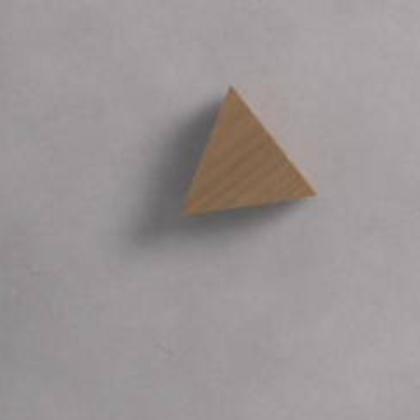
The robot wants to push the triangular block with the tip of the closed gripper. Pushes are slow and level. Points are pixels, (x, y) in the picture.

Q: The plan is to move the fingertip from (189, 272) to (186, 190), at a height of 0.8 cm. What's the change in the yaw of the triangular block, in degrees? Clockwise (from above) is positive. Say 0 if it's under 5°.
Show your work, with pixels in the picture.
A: In the picture, it goes mostly up.
The center of mass is at (244, 165).
The push's line passes left of the center of mass.
Pushing up, left of the center of mass, turns it clockwise.
Answer: 23
